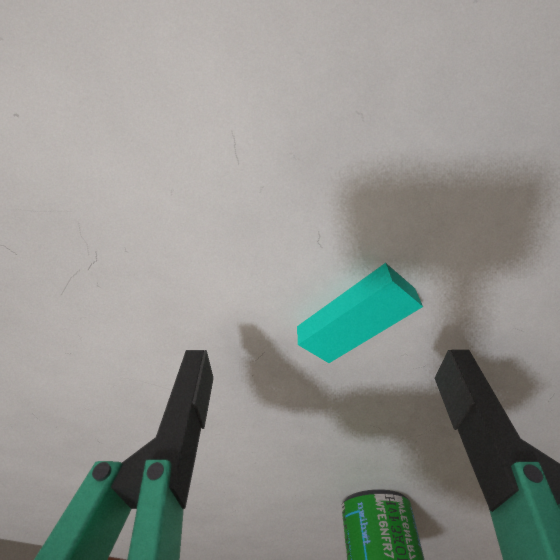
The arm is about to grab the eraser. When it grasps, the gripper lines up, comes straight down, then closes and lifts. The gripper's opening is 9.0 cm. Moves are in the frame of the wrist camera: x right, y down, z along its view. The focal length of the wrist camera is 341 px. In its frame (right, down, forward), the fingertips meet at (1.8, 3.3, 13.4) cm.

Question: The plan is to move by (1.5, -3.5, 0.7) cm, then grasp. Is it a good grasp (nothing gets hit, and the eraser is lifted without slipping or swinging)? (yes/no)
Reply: no
